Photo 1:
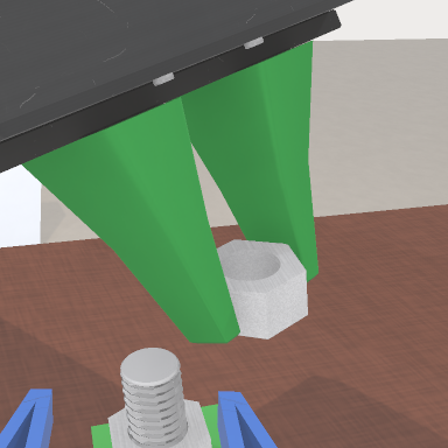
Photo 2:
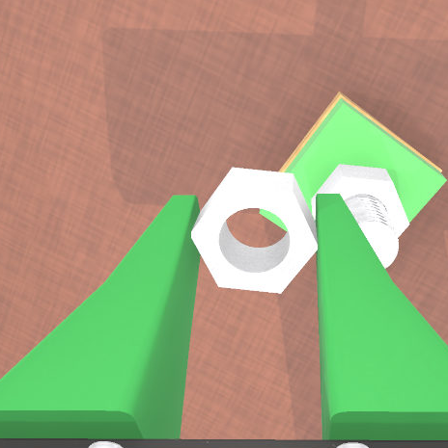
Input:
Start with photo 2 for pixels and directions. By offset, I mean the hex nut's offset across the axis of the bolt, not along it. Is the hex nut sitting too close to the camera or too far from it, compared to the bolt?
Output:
Too close
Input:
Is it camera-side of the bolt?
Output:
Yes.
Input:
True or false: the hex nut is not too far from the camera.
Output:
True
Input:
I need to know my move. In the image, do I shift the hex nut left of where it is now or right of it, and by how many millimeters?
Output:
Right of it, 28.0 mm
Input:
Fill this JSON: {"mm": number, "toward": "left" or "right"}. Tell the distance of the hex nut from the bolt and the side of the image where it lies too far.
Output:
{"mm": 28.0, "toward": "left"}
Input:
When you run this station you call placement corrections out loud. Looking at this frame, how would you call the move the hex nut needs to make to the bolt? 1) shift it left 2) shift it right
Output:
2
